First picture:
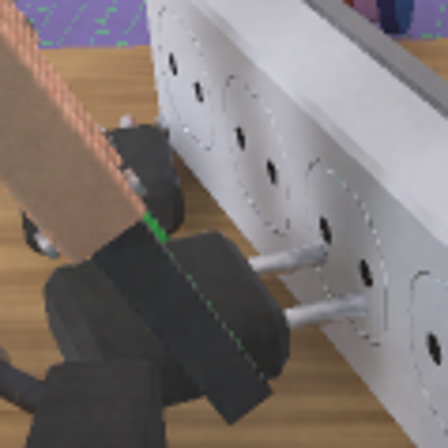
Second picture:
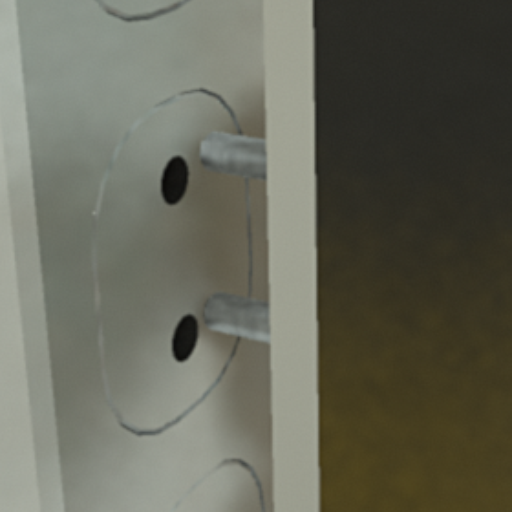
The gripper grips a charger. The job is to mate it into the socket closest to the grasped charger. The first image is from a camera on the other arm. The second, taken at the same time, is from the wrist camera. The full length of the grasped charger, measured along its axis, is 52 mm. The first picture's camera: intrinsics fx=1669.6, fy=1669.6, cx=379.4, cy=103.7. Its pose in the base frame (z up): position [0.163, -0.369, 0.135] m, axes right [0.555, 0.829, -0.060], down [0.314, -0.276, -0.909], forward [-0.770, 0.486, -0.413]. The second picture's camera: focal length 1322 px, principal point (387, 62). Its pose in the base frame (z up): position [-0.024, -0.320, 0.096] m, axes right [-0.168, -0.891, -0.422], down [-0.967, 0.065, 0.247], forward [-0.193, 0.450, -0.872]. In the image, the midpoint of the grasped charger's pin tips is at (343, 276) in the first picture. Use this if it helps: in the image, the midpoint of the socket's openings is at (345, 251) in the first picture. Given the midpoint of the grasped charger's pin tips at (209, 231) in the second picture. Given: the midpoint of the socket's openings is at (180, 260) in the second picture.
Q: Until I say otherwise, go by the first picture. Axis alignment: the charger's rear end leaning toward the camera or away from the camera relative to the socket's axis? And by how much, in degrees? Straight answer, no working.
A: 0°
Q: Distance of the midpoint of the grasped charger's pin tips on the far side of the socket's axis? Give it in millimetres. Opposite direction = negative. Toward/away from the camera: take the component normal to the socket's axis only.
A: 0
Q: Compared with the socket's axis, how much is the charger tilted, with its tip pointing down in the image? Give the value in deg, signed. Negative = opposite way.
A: +2
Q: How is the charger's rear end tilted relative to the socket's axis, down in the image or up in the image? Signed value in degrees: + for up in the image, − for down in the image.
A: +2
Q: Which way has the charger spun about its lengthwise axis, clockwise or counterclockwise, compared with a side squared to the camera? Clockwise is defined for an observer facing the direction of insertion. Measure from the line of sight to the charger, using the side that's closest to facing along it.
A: clockwise
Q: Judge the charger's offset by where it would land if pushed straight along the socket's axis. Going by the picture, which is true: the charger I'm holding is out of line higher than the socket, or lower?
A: lower
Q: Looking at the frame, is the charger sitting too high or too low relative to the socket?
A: Too low
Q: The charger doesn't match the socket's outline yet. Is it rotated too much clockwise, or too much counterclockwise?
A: It's rotated too much clockwise.
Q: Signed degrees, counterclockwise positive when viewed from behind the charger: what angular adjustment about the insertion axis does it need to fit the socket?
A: +3
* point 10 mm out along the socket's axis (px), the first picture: (294, 265)
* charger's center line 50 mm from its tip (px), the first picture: (77, 343)
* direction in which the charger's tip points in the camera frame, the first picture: [0.91, -0.19, 0.36]
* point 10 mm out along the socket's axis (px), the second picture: (257, 275)
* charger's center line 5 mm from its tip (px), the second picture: (247, 238)
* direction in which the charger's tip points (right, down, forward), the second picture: [-0.90, -0.11, 0.43]
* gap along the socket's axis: 2 mm
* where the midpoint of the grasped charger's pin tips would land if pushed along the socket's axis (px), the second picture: (197, 229)
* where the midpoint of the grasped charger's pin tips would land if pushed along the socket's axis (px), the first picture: (351, 274)
